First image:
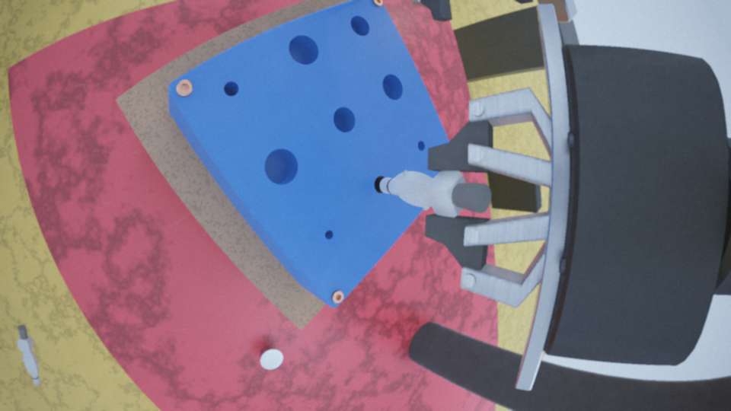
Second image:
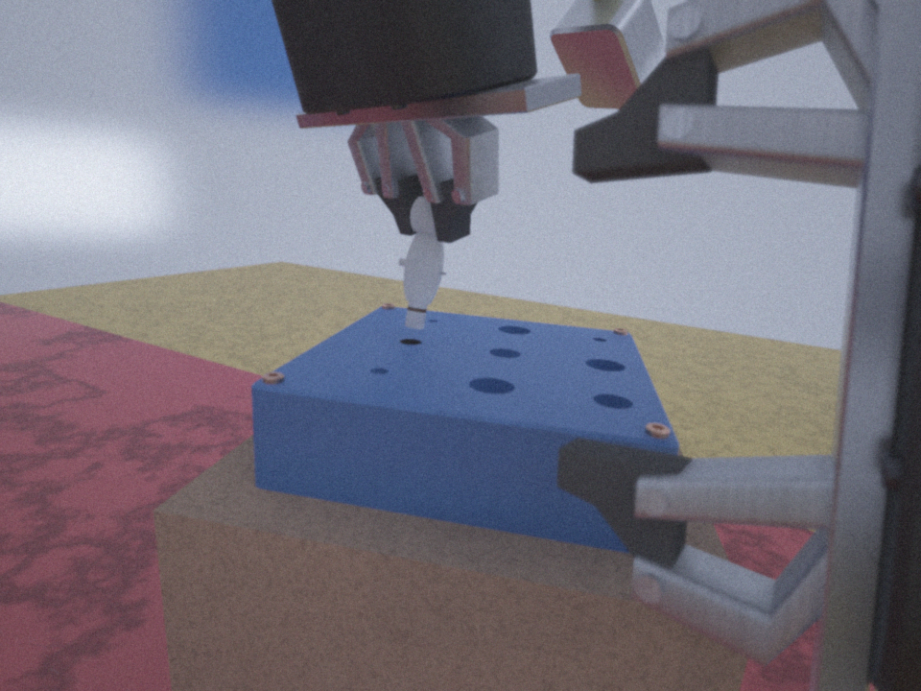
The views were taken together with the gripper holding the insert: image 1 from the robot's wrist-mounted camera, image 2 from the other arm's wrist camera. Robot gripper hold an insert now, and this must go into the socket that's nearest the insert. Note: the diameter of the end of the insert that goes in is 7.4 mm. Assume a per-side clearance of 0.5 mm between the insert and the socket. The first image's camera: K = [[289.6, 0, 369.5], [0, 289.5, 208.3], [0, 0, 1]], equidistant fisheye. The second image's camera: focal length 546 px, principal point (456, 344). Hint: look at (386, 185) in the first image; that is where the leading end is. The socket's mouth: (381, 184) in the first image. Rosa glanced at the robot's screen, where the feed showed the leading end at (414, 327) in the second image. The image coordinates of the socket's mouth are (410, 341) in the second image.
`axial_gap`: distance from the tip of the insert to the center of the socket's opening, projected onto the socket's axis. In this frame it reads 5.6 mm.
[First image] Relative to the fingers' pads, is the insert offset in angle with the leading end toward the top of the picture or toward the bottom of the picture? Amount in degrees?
Up, 2 degrees
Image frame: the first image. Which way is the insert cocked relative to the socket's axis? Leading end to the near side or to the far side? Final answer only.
Far side
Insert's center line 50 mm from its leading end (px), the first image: (463, 195)
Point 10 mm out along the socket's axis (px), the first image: (394, 185)
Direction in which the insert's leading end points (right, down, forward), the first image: [-0.47, -0.13, 0.87]
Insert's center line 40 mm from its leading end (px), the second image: (431, 223)
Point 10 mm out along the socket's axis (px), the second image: (411, 316)
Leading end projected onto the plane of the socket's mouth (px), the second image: (413, 341)
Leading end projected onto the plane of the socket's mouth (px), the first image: (378, 185)
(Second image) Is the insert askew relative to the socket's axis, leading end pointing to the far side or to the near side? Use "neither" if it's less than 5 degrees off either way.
Near side
